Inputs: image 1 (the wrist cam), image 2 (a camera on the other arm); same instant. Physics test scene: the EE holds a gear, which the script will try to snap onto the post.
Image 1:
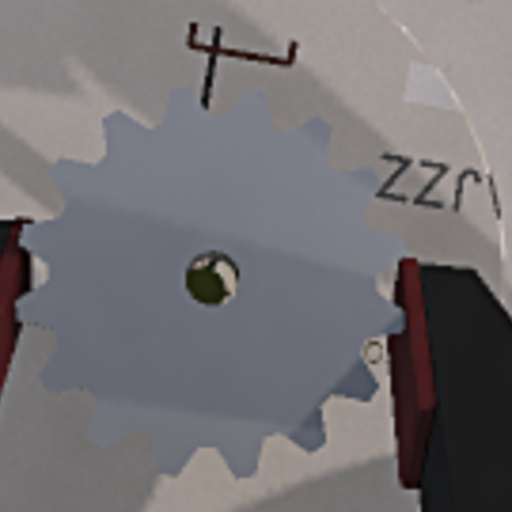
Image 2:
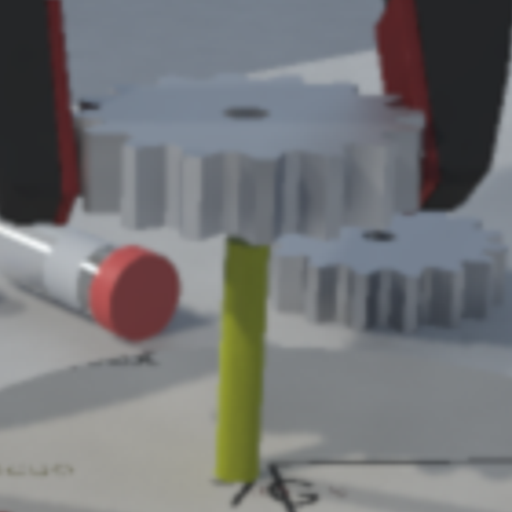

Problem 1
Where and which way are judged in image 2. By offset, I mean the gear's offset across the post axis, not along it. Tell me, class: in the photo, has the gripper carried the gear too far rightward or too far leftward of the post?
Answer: It has carried it too far leftward.
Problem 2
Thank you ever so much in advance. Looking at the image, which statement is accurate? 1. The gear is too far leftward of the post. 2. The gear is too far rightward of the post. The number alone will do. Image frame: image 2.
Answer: 1
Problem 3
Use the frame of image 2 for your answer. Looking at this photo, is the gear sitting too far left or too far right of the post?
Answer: It's sitting too far left.
